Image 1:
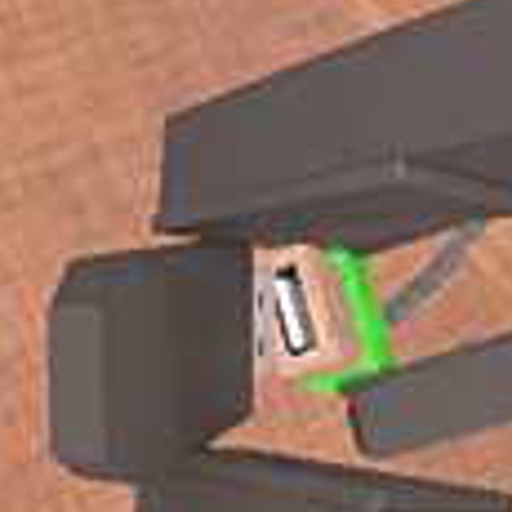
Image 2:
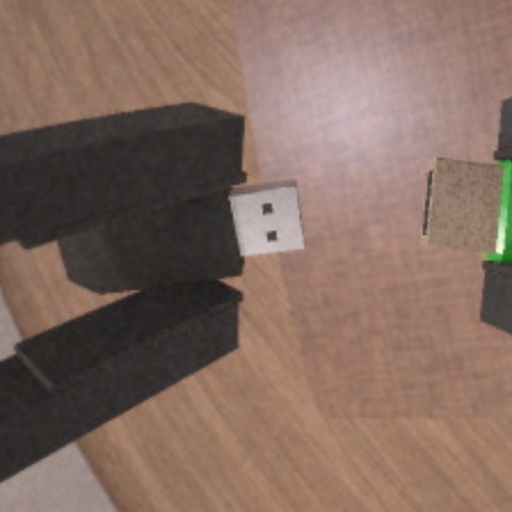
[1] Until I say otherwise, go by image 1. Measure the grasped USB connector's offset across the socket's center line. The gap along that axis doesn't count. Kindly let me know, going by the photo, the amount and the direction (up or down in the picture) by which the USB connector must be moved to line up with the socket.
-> Up, 2 mm
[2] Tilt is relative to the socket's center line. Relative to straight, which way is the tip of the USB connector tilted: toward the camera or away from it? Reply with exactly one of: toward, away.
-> away
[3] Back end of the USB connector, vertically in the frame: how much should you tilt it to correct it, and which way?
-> 10.0°, up
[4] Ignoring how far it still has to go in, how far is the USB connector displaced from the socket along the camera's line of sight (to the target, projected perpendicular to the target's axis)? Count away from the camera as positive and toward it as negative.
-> -5 mm
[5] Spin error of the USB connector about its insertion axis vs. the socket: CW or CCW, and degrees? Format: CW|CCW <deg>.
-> CW 21.8
